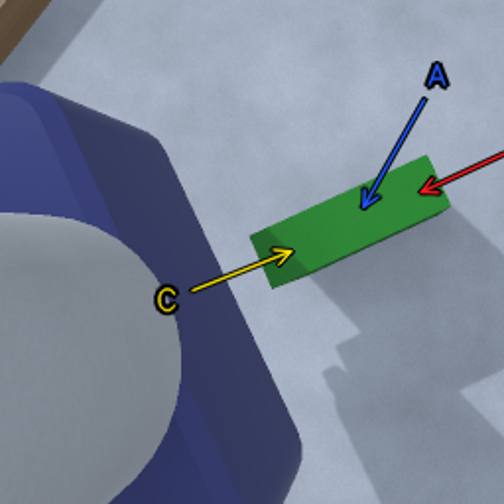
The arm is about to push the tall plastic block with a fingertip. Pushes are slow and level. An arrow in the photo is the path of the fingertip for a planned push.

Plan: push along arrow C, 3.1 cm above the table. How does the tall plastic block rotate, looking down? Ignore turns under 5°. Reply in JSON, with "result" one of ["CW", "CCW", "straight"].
{"result": "straight"}
